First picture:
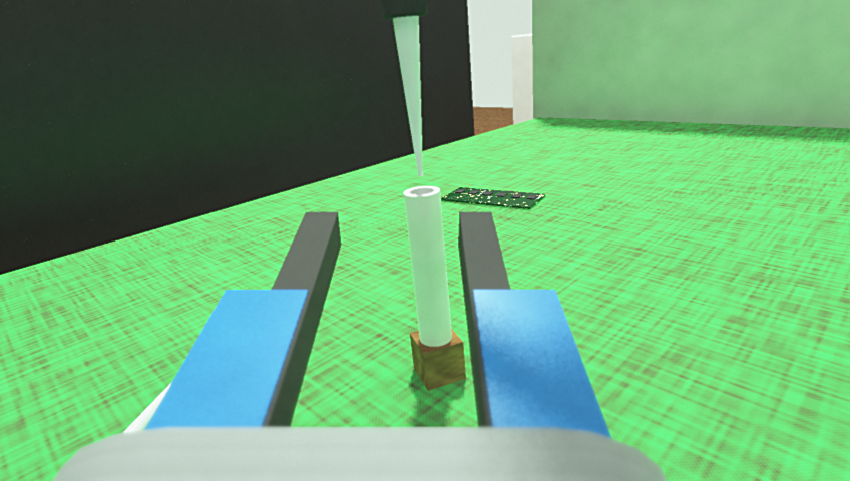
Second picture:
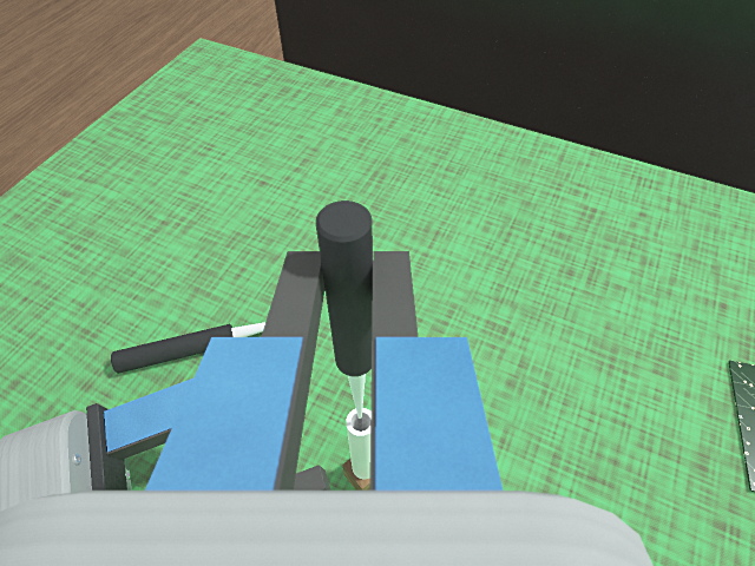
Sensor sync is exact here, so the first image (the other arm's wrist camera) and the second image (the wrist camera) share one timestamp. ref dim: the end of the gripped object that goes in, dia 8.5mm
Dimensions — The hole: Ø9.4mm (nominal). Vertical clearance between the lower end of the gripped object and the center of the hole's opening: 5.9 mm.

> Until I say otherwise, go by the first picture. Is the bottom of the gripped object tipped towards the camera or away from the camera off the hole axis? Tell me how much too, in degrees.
0°
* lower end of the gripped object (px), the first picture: (420, 176)
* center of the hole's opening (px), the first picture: (421, 191)
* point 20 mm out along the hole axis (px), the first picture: (416, 137)
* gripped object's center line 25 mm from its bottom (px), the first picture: (413, 106)
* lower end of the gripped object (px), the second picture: (359, 416)
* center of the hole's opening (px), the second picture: (360, 421)
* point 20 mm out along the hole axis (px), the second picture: (359, 403)
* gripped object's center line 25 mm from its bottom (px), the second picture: (358, 393)
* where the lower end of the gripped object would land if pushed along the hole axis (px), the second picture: (360, 421)
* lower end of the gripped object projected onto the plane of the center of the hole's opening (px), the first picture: (422, 191)
